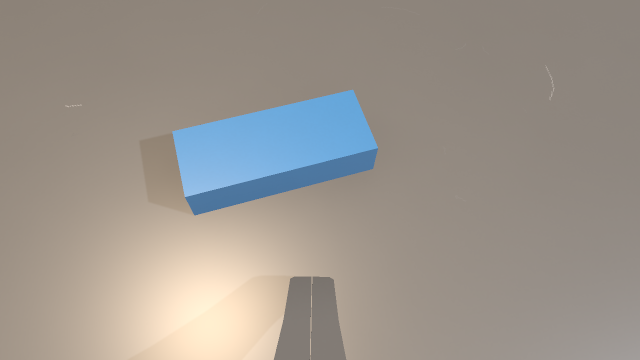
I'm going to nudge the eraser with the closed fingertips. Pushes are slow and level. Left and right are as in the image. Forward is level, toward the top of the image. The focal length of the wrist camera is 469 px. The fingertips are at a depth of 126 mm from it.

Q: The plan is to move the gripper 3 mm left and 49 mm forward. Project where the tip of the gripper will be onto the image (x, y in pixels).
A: (302, 131)

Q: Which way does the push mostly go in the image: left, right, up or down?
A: up

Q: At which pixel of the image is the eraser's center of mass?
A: (276, 150)

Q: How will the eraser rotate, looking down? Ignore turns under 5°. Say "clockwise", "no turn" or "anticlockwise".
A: anticlockwise

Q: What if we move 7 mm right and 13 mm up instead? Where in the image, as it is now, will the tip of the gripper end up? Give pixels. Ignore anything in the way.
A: (339, 267)

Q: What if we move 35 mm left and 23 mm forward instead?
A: (192, 204)

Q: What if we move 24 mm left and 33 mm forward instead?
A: (233, 173)
